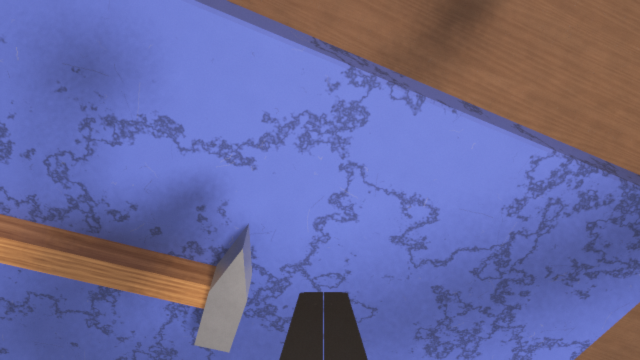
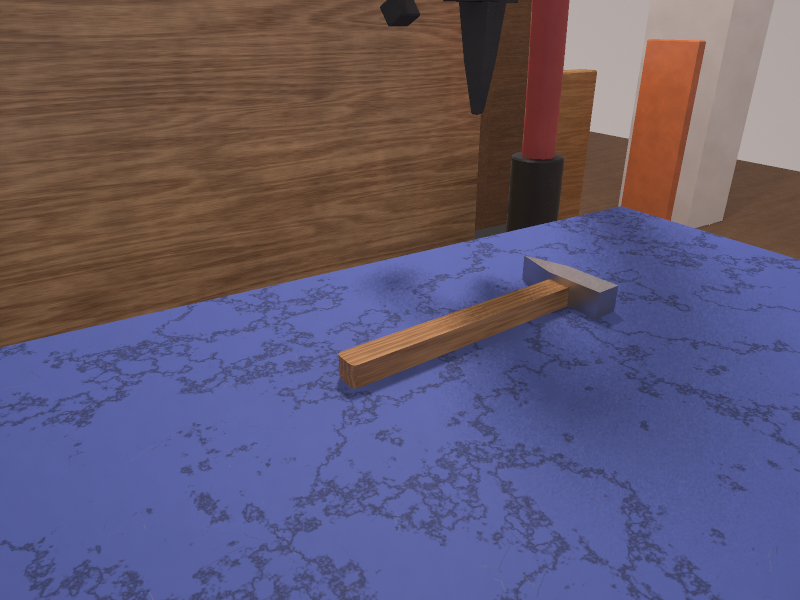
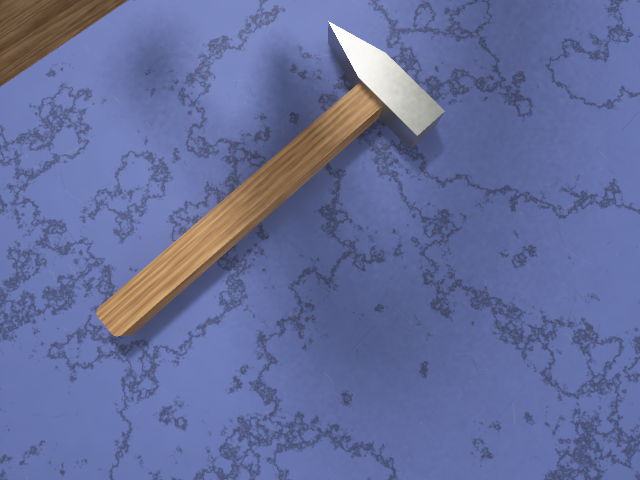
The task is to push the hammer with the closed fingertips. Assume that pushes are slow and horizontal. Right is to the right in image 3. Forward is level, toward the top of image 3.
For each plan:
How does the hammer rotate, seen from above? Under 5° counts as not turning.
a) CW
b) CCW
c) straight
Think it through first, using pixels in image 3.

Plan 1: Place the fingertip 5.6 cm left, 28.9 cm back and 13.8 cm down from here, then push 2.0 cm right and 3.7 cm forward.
Center of mass: (368, 105)
Path: (161, 324) to (195, 267)
Looking along the push, its line passes 4.9 cm left of the center of mass.
The fingertip meets that side 71° from head-on, so it slides along it, and the force ends up near the center of mass.
Answer: c
